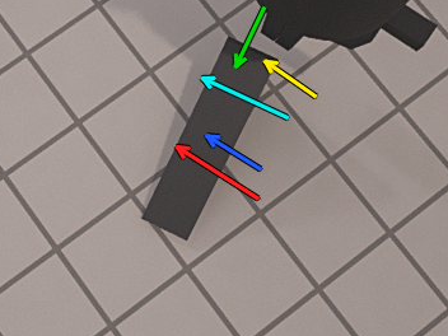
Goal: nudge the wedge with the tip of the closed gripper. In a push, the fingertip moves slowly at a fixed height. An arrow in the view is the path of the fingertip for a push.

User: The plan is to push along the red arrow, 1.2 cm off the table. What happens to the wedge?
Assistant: It slides, and turns clockwise by about 40° (seen from above).
